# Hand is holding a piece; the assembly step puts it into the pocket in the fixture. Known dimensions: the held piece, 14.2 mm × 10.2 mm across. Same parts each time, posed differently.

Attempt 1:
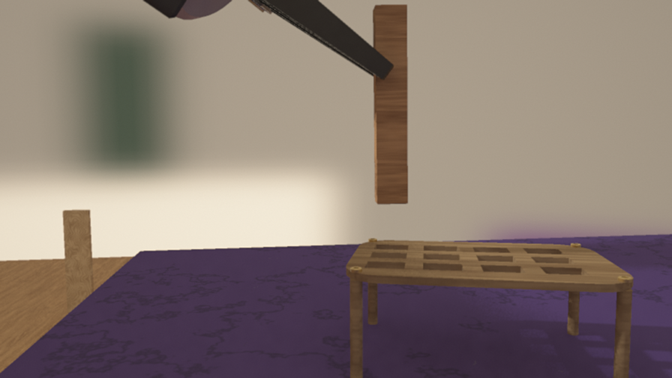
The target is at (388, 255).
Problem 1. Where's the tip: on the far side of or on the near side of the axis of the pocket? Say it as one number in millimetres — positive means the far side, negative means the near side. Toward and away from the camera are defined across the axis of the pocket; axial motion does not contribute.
13
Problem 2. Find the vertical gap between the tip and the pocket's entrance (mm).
22 mm

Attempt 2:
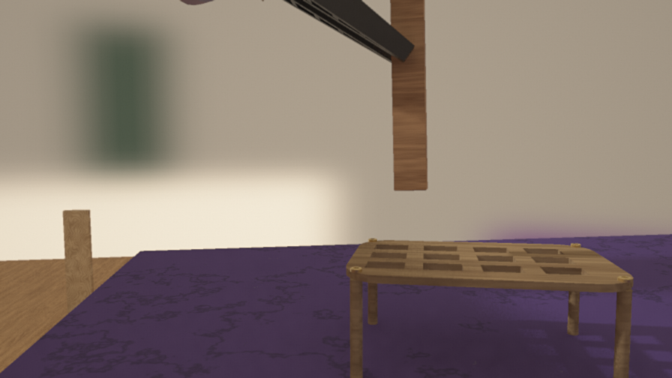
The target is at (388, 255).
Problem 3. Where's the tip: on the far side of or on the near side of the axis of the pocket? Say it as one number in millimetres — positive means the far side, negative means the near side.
3
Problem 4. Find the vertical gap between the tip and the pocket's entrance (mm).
29 mm

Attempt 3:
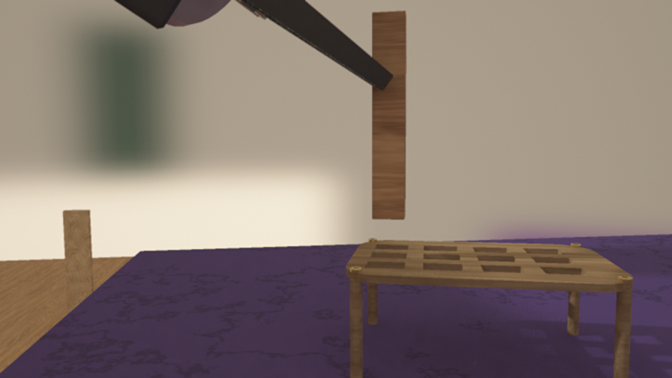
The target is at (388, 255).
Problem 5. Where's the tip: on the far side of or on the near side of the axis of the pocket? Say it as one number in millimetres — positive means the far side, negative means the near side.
0
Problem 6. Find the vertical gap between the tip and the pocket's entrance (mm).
17 mm

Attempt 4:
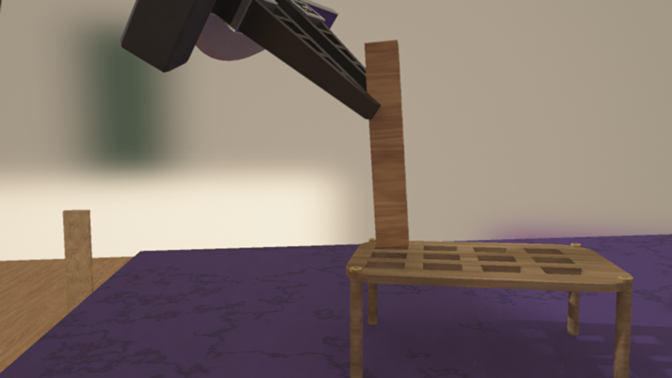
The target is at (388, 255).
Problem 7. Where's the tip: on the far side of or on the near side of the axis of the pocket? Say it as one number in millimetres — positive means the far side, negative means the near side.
0
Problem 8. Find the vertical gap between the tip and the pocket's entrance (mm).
5 mm

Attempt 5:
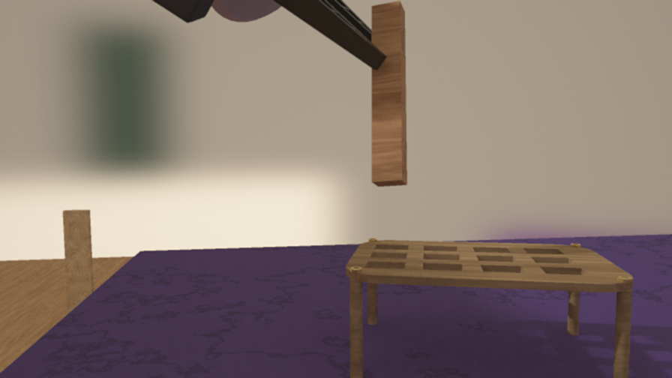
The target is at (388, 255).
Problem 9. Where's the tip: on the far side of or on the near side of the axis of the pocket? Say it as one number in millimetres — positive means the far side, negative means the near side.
8
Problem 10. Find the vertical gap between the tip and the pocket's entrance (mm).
32 mm

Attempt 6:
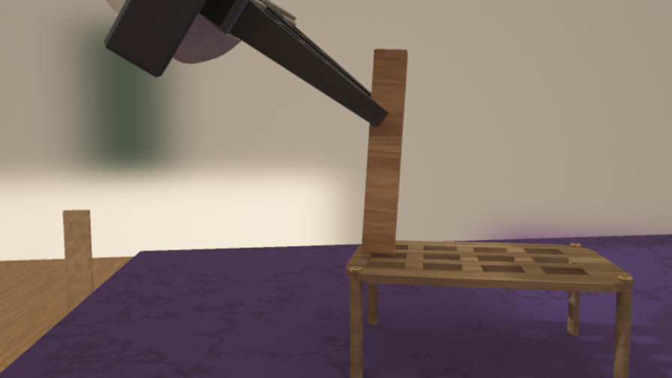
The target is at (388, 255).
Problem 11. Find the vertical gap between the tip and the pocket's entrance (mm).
2 mm

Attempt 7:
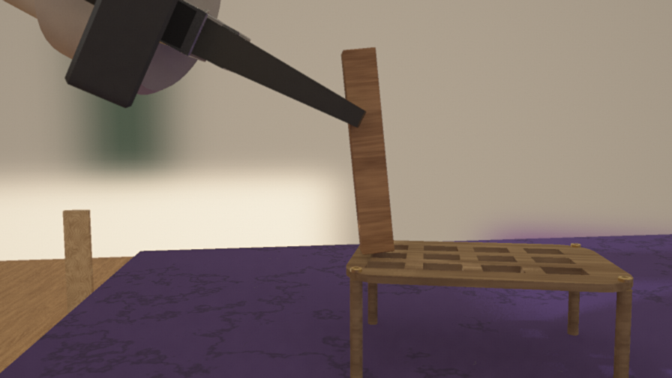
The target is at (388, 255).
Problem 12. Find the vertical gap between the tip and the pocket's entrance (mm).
2 mm

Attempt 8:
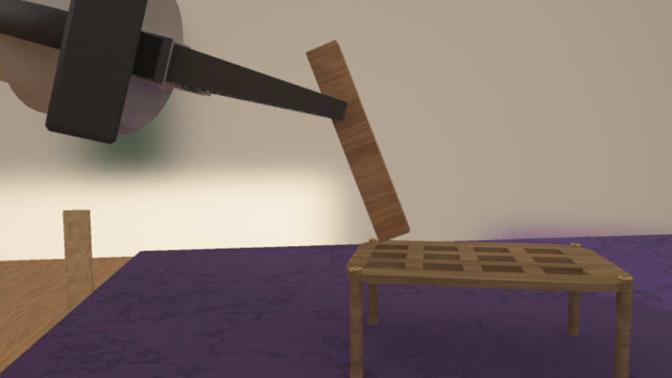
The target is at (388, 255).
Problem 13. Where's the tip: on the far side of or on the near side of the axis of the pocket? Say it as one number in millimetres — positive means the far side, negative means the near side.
-2
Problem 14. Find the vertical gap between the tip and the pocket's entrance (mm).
9 mm
